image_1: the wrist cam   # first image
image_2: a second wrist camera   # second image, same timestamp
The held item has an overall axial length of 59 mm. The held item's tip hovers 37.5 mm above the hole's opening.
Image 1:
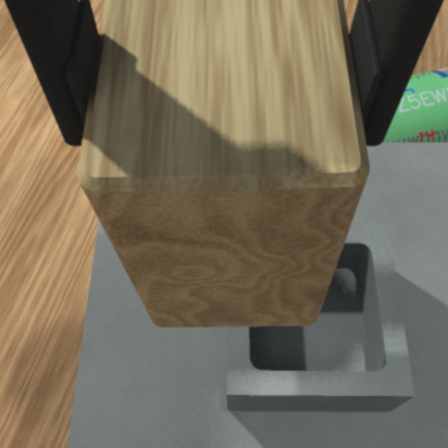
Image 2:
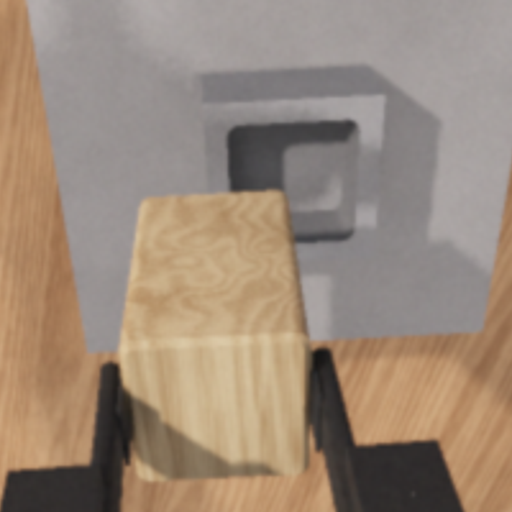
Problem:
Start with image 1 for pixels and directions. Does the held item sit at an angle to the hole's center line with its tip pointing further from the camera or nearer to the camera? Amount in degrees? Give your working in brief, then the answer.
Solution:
If it were straight, the held item would be seen about 23° from end-on
It's seen about 22° from end-on
Its rear end leans 23 - 22 = 1° nearer to the camera, so its tip points further from the camera
=> further, 1°
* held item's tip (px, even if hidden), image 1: (233,249)
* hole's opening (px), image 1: (313,302)
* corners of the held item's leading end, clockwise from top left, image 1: (165,186), (301,183), (312,321), (156,323)
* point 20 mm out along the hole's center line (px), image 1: (323,277)
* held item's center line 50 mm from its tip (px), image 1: (224,111)
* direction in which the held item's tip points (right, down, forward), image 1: [0.04, 0.53, 0.85]
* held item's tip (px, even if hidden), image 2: (217,258)
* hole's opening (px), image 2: (293,185)
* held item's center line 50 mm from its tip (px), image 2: (218,385)
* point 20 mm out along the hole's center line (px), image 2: (300,219)
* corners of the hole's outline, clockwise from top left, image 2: (226,125), (361,118), (354,240), (231,247)
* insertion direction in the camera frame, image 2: [-0.04, -0.62, 0.78]
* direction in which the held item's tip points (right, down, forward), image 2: [-0.01, -0.63, 0.78]
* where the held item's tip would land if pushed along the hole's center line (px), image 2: (214,190)
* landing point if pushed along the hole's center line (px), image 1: (233,303)

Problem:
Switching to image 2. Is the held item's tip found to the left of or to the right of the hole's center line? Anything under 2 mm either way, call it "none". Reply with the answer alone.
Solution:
left

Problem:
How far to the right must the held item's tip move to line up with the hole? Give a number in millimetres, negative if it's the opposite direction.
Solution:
21.4
